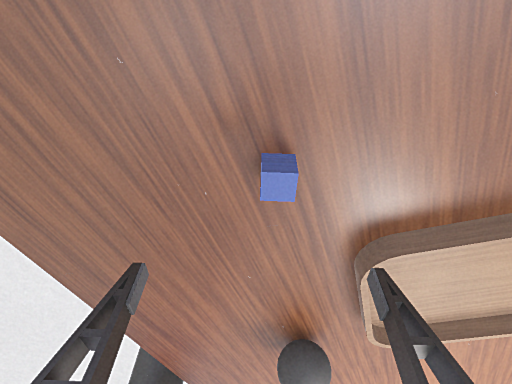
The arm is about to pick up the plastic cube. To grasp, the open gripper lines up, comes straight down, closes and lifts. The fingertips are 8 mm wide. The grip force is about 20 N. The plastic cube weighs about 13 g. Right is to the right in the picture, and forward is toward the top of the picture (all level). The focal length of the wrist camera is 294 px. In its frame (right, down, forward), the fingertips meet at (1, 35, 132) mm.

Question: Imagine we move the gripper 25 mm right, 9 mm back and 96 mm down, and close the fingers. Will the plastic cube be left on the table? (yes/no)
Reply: no

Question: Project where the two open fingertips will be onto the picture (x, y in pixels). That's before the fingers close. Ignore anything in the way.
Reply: (225, 167) and (362, 170)

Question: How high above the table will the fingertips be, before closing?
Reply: 9 mm
